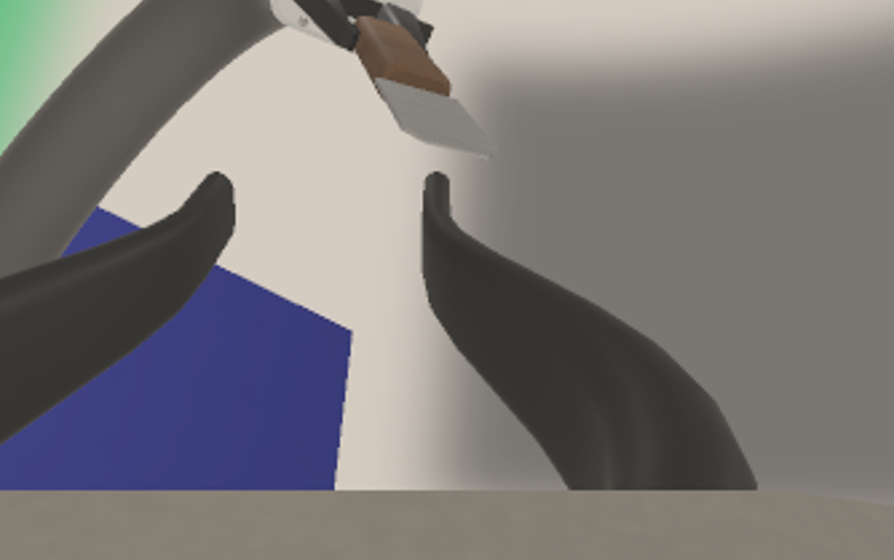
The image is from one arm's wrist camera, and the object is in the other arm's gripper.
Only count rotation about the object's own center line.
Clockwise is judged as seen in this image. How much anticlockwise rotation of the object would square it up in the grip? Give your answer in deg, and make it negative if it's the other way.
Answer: -7
